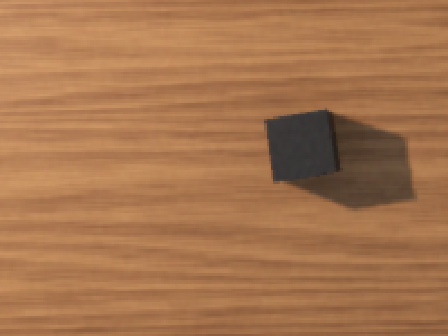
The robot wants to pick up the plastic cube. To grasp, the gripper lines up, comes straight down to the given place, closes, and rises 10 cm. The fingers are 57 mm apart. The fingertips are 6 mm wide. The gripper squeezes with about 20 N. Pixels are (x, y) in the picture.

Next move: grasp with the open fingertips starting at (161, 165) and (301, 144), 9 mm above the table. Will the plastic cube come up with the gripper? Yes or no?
No
